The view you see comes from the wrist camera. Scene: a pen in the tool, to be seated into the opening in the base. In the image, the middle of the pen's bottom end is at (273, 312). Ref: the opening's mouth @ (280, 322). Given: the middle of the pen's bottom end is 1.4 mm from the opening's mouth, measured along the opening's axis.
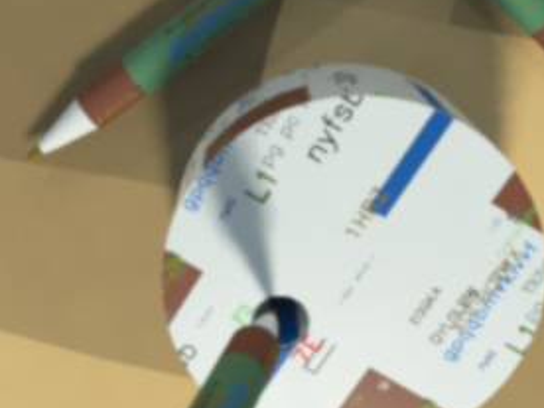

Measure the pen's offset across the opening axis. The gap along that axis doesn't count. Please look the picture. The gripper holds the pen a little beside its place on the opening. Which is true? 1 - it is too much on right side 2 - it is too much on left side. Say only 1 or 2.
2

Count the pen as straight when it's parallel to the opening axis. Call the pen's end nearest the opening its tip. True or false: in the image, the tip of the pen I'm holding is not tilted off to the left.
True

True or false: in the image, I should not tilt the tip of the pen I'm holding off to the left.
False

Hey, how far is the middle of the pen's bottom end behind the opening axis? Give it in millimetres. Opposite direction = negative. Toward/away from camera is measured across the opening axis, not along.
-2.8
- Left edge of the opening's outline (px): (251, 324)
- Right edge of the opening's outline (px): (309, 321)
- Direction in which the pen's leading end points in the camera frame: [0.30, -0.35, 0.89]
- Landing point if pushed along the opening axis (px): (273, 309)
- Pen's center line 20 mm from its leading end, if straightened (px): (275, 354)
